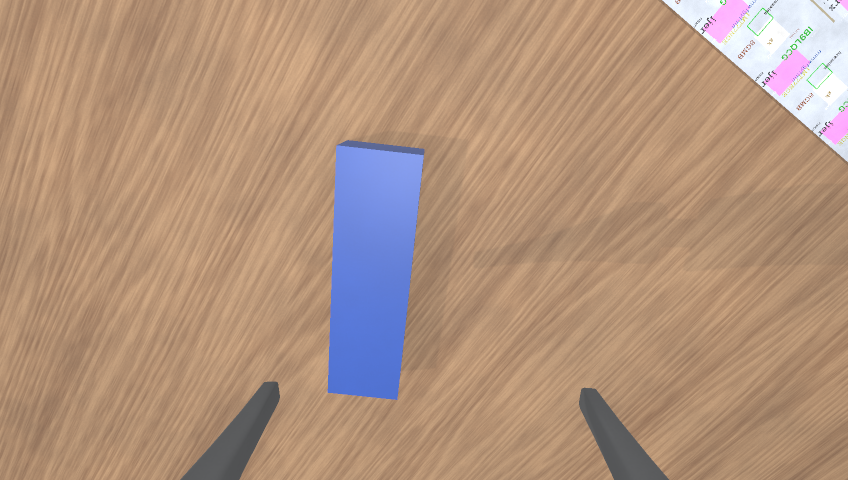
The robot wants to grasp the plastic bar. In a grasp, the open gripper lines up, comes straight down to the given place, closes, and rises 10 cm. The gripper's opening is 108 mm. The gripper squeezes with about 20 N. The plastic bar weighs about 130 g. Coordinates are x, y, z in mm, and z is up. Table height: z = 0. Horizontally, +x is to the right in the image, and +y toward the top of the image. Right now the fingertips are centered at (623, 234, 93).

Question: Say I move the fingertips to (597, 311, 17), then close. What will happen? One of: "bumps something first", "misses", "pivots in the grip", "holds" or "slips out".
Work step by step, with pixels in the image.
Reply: Open fingertips: (263, 149) and (490, 152)
Their height above the table: 17 mm
Way in: clear.
The fingers overlap it by 8 mm from their tips.
Width at the pads: 39 mm
Once gripped, the pads press on it head-on.
Weight: about 130 g
Center of mass: (373, 276), 68 mm horizontally from the middle of where it's gripped
The pads can hold that.
Answer: holds

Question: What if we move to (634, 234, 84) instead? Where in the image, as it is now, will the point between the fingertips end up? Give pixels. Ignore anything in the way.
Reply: (458, 378)

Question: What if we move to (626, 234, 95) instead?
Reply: (437, 398)
